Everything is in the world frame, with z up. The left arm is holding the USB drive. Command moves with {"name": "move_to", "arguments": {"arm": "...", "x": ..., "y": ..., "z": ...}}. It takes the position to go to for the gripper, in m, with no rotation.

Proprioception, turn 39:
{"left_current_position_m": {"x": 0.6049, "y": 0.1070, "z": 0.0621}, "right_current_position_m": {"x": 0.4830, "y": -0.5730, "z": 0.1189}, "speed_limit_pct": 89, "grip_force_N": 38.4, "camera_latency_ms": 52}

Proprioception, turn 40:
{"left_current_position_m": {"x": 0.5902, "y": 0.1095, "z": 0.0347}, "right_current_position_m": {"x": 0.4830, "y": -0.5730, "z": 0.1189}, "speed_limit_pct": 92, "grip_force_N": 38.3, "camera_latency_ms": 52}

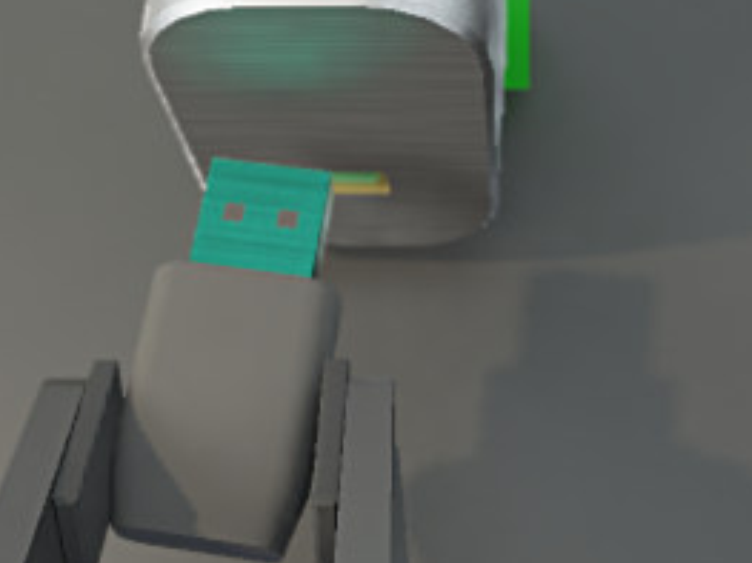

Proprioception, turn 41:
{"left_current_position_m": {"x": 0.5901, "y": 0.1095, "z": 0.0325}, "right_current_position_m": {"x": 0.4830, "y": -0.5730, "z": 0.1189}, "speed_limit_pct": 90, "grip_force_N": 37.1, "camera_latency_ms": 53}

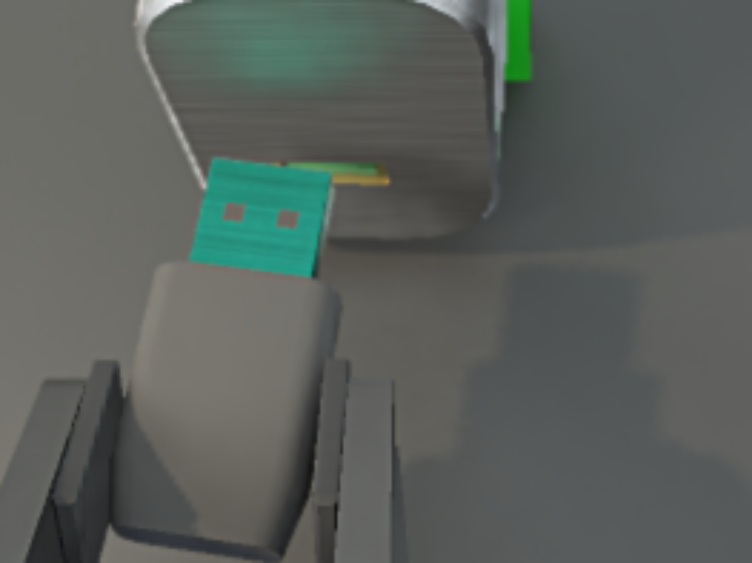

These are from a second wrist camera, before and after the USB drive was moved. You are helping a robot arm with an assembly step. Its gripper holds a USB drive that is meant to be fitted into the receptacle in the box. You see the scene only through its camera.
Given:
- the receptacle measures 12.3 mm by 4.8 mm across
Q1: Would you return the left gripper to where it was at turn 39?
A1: {"name": "move_to", "arguments": {"arm": "left", "x": 0.6049, "y": 0.1070, "z": 0.0621}}

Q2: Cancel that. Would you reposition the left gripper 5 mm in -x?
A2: {"name": "move_to", "arguments": {"arm": "left", "x": 0.5851, "y": 0.1095, "z": 0.0325}}
